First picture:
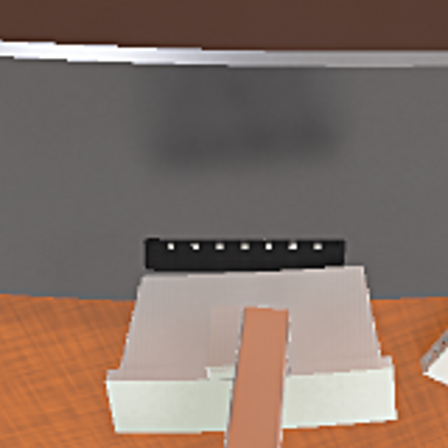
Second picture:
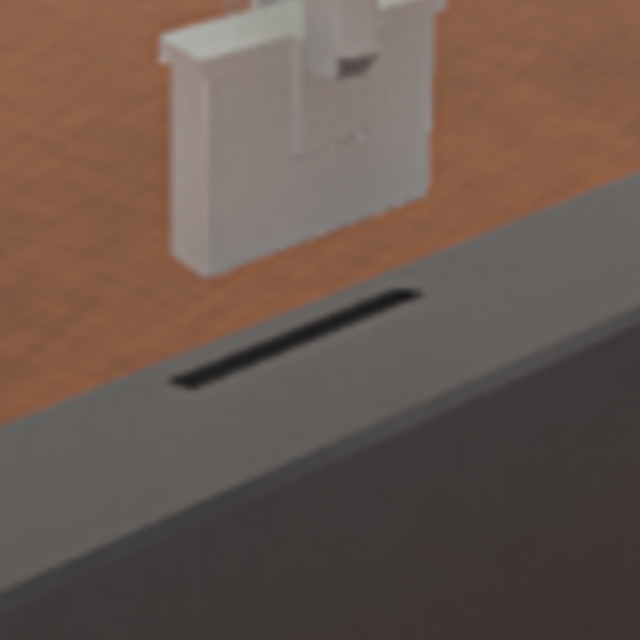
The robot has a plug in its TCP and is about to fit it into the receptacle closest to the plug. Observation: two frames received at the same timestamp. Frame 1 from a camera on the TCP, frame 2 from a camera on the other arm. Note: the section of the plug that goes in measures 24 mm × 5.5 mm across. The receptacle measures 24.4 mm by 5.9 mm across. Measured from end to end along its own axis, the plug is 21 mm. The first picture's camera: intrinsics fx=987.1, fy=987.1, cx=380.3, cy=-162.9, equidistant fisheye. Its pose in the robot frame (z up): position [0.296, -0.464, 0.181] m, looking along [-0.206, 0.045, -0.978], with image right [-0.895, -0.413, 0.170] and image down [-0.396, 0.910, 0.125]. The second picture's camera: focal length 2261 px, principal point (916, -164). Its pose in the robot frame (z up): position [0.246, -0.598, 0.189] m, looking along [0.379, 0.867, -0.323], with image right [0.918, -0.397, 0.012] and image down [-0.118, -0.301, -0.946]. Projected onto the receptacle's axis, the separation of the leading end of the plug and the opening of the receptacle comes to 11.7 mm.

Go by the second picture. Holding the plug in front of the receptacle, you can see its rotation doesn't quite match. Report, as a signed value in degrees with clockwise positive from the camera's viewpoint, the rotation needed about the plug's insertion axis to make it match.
+6 degrees
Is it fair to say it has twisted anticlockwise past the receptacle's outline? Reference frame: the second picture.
Yes
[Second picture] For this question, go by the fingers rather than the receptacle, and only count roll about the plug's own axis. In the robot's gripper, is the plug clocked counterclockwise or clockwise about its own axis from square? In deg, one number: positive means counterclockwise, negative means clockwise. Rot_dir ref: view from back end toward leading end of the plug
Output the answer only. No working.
7
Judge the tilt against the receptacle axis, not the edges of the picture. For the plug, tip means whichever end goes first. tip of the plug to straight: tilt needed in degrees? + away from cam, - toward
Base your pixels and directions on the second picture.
-17°
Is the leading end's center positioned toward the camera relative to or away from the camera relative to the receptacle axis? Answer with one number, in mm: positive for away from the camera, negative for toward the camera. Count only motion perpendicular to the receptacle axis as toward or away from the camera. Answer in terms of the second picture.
-6.2
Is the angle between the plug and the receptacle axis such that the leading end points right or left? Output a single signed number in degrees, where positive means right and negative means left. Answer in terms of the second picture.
-12
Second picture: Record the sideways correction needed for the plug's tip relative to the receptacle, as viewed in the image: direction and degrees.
Right, 12°
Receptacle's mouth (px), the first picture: (244, 256)
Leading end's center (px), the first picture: (253, 292)
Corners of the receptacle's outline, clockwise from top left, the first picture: (143, 238), (346, 238), (342, 270), (145, 270)
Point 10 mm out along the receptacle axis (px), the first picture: (248, 318)
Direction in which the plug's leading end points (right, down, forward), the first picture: [-0.11, -0.06, 0.99]
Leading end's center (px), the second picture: (304, 225)
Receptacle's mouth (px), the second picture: (299, 336)
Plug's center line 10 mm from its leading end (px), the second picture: (306, 125)
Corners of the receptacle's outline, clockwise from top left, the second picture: (163, 381), (397, 286), (428, 293), (192, 391)
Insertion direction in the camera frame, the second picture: [0.18, 0.98, 0.12]
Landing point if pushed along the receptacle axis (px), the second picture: (332, 347)
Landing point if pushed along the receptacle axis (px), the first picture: (248, 218)
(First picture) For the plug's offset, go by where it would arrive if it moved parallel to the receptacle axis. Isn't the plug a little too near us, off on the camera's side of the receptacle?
Yes
